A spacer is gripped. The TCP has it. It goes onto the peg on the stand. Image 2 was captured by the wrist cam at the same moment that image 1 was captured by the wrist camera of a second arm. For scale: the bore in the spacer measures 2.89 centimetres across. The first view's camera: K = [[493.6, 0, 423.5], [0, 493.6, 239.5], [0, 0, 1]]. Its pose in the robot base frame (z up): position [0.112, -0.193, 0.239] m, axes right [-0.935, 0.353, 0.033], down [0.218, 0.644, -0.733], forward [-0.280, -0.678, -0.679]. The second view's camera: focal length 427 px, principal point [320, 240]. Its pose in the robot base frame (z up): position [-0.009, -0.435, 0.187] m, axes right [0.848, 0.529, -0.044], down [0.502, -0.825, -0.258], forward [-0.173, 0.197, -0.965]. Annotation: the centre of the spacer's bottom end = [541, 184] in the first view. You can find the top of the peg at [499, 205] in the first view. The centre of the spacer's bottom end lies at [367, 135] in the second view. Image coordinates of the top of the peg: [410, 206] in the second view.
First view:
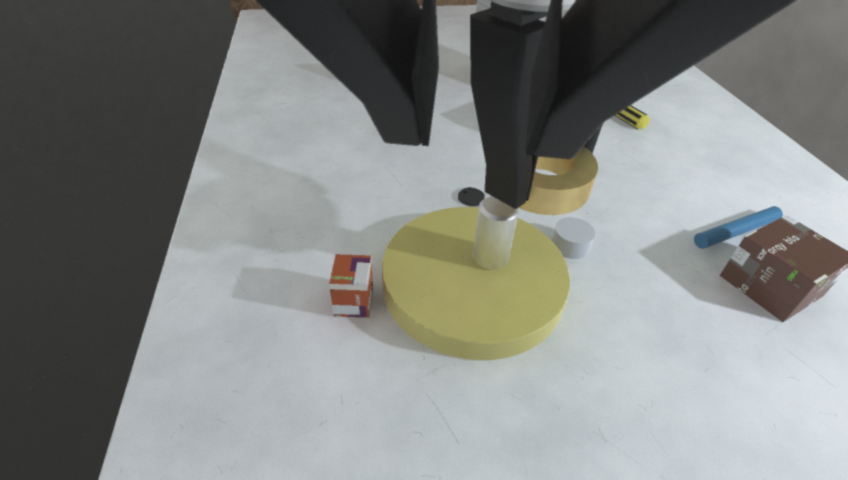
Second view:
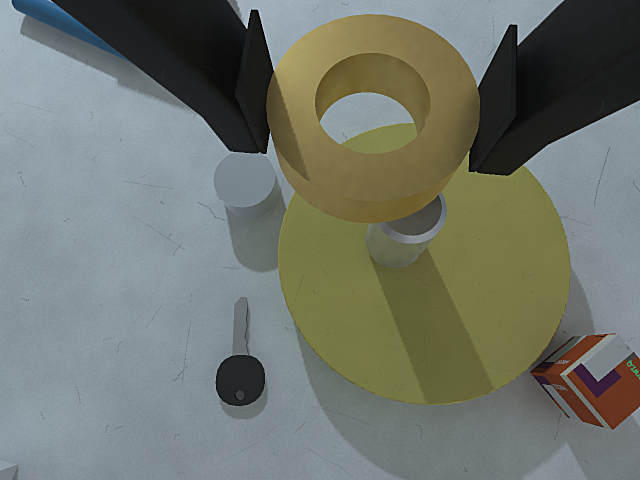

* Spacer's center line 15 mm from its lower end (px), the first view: [546, 162]
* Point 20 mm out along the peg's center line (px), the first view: [504, 177]
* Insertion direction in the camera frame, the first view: [-0.03, 0.73, 0.68]
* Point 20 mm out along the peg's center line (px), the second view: [423, 181]
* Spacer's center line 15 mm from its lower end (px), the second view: [371, 106]
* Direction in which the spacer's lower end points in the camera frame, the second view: [0.03, 0.27, 0.96]
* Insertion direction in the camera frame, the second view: [0.04, 0.26, 0.97]
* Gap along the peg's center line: 15 mm
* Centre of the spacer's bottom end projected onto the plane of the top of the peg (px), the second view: [364, 158]
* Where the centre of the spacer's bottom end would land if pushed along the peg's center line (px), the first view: [536, 205]
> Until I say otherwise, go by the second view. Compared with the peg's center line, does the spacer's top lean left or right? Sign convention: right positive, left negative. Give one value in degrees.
1
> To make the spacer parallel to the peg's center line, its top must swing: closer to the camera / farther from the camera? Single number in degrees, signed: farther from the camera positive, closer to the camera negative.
-1
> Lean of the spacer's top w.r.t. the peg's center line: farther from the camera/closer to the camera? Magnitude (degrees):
Farther, 1°
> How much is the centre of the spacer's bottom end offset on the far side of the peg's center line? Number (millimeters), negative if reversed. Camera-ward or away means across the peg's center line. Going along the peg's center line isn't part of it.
12
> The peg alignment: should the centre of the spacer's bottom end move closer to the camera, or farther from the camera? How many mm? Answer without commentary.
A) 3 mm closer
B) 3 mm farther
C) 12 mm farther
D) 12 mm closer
D
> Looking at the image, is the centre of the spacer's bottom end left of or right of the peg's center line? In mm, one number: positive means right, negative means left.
-18
